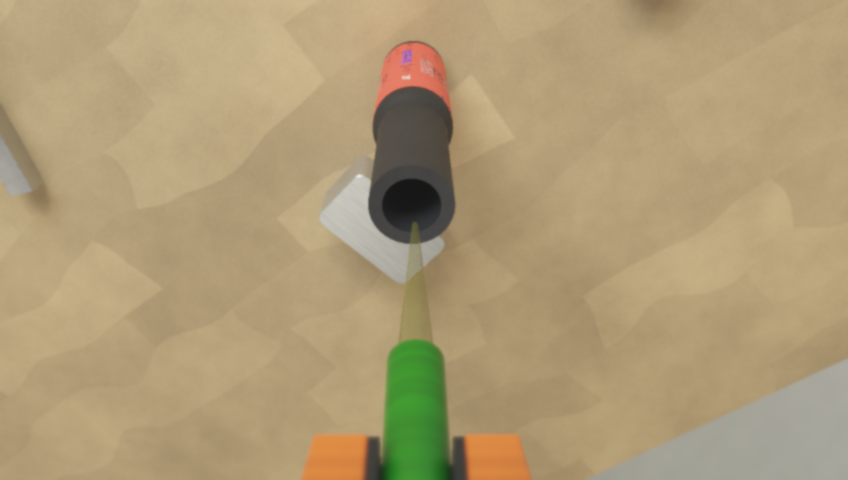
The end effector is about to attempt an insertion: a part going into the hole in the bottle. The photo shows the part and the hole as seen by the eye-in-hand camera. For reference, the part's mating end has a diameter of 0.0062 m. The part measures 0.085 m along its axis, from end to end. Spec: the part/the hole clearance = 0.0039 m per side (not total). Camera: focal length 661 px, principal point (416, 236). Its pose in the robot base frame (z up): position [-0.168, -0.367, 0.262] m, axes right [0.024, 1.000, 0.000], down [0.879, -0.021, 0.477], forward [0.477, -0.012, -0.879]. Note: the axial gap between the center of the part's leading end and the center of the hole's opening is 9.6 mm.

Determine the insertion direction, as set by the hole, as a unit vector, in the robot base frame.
[0.00, 0.00, -1.00]

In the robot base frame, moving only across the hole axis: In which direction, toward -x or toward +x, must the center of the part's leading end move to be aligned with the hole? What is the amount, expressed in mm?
0.0 mm

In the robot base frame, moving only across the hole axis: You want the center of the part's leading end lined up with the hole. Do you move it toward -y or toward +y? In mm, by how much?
-y, 0.8 mm

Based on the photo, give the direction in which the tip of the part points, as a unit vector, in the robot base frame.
[0.00, 0.00, -1.00]

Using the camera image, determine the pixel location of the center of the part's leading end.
(415, 224)

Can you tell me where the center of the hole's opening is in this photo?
(411, 205)

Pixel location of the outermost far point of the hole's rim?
(411, 232)

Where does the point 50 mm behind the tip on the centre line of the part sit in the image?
(415, 371)

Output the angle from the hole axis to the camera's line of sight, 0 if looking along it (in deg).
25.8°

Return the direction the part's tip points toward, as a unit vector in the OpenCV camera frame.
[0.00, -0.48, 0.88]

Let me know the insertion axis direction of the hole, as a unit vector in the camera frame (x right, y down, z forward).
[0.00, -0.48, 0.88]

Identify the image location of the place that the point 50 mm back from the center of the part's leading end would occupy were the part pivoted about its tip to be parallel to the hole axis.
(414, 371)

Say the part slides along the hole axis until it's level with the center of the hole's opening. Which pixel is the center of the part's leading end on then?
(415, 205)
